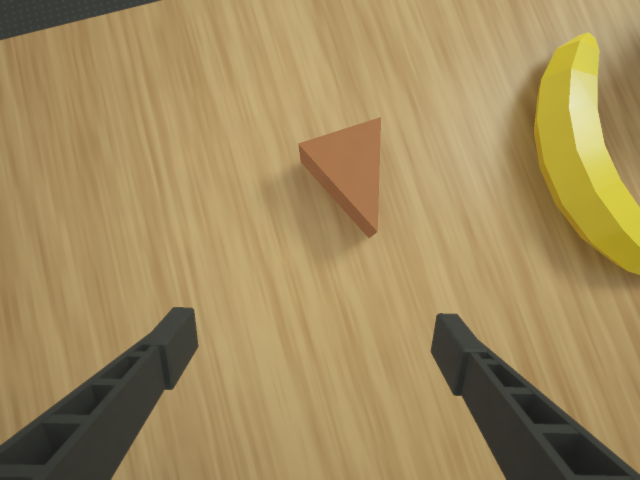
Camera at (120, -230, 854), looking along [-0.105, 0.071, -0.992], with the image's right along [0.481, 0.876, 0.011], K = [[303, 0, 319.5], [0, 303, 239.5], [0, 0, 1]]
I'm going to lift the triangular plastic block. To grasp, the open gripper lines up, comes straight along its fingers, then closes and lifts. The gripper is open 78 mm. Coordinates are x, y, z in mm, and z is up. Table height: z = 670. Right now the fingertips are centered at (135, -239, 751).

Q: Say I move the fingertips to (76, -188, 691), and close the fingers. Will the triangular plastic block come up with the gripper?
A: Yes.

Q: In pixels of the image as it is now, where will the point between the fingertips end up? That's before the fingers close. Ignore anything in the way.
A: (344, 172)

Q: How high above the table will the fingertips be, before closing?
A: 21 mm

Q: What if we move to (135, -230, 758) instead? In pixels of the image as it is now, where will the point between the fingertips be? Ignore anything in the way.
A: (340, 320)

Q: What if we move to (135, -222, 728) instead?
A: (352, 300)

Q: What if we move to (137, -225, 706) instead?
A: (343, 303)

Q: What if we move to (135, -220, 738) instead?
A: (359, 299)

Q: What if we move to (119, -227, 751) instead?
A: (323, 272)

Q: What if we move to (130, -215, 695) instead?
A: (351, 282)

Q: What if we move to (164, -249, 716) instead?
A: (327, 389)
